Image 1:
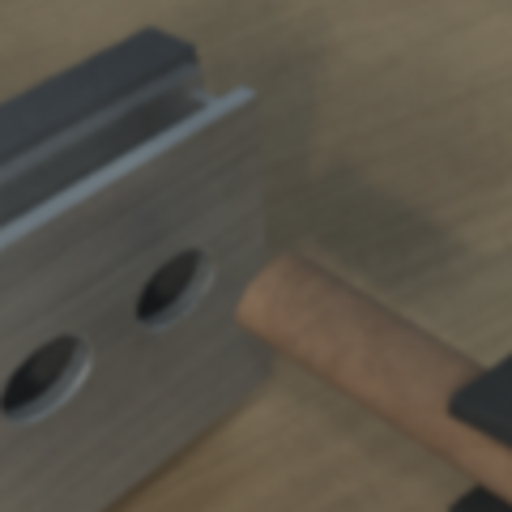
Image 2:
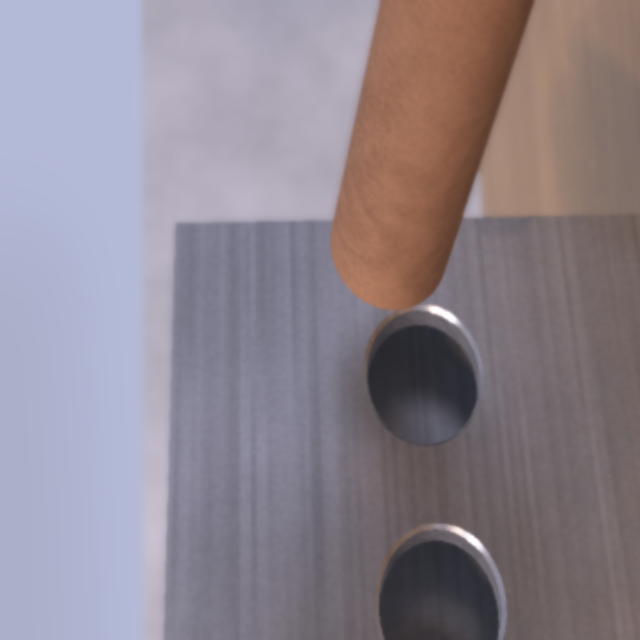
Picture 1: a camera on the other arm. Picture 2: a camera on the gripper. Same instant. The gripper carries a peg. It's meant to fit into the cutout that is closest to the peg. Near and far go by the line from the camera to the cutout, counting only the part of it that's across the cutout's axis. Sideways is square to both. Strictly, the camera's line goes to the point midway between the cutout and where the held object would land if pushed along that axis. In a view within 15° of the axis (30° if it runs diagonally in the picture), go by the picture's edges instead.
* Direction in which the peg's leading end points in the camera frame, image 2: [-0.25, 0.53, 0.81]

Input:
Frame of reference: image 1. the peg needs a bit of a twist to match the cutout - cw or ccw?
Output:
ccw

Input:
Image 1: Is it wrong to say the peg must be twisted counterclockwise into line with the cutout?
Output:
No
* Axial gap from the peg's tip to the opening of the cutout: 17 mm
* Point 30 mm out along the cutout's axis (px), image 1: [296, 360]
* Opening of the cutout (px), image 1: [176, 288]
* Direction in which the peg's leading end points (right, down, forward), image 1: [-0.78, -0.43, 0.45]
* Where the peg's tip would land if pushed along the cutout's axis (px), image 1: [204, 251]

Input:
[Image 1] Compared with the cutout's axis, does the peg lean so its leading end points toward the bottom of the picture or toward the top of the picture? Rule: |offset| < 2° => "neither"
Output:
Up

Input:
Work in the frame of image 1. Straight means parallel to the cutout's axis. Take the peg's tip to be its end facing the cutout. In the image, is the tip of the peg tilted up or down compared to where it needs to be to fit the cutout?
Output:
up
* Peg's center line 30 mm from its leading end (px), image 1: [405, 375]

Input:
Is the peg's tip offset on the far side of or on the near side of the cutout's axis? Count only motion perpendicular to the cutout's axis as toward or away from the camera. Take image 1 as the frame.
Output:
Far side

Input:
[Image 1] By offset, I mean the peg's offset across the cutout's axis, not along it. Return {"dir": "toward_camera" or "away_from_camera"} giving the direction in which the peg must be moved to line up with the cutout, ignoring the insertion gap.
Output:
{"dir": "toward_camera"}
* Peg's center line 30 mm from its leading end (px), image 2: [444, 43]
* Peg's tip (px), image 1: [268, 288]
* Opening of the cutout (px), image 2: [423, 373]
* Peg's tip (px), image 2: [389, 245]
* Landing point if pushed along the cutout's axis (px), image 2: [387, 322]

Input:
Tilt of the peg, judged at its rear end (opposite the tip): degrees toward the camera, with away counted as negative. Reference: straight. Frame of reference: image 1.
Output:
-11°

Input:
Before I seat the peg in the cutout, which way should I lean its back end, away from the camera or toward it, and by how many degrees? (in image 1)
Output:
Toward the camera, by 11 degrees.
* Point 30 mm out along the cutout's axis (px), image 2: [433, 228]
